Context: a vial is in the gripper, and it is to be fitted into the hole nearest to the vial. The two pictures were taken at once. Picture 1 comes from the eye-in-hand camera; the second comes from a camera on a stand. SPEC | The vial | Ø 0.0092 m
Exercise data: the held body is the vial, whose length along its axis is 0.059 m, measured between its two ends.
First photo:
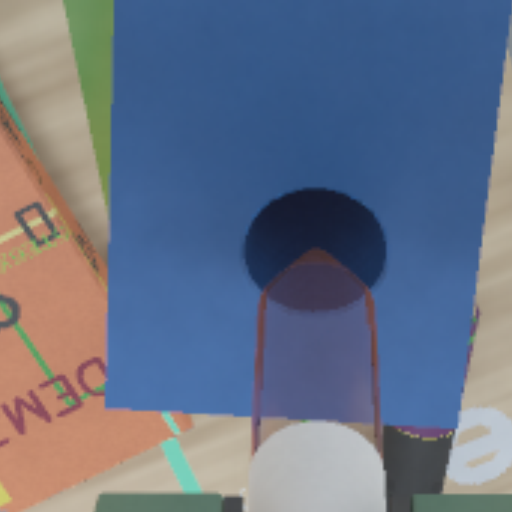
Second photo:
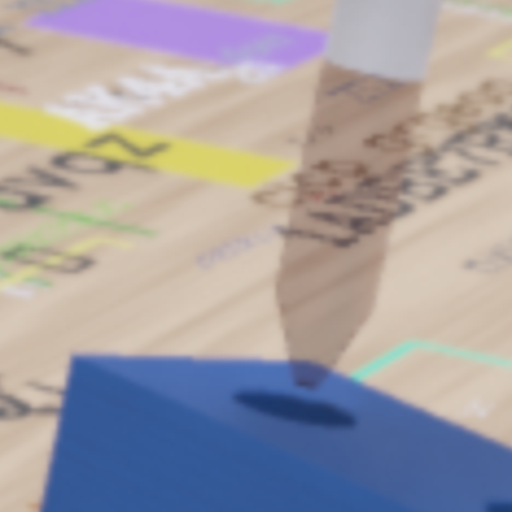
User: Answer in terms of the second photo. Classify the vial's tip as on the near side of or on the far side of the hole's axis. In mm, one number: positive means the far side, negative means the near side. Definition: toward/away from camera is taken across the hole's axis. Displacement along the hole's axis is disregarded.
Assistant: -0.5
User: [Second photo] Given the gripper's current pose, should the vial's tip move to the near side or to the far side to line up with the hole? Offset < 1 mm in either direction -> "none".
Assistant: none
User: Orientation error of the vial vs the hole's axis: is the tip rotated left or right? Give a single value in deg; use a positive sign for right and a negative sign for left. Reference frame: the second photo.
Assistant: 0.0
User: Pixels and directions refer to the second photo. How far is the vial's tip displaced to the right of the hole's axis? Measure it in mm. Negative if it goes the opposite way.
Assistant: 0.4
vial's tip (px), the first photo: (316, 260)
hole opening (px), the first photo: (315, 253)
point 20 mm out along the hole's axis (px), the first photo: (314, 387)
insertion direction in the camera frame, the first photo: [0.00, -0.53, 0.85]
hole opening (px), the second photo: (295, 407)
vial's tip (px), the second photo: (305, 384)
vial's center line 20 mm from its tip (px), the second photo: (351, 173)
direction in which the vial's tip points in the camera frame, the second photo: [-0.22, 0.94, 0.27]
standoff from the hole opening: 2.4 mm
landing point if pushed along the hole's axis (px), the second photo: (300, 409)
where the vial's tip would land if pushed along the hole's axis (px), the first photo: (316, 246)
